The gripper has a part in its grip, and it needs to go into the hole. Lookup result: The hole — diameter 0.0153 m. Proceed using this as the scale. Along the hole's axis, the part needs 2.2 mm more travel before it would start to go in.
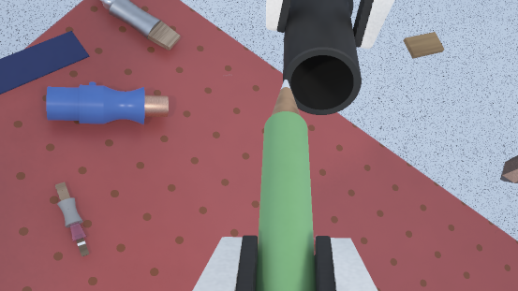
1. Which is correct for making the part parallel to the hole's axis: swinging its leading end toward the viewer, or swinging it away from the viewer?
Toward
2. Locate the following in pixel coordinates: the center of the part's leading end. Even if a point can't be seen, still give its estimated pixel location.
[285, 81]
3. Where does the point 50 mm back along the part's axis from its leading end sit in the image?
[285, 219]
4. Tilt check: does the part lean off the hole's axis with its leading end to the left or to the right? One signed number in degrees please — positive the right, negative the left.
-1
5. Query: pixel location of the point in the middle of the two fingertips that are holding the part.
[286, 250]
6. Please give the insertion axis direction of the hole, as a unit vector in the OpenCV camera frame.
[-0.01, -0.60, 0.80]
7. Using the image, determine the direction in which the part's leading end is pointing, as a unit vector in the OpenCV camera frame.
[-0.03, -0.56, 0.83]
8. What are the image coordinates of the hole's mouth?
[322, 83]
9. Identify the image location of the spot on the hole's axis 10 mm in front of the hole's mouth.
[323, 105]
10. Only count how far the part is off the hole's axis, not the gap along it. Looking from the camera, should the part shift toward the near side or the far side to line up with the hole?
Far side
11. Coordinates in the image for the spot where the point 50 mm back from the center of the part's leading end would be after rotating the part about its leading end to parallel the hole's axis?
[282, 230]
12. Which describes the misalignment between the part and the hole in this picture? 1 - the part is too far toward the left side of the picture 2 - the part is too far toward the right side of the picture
1
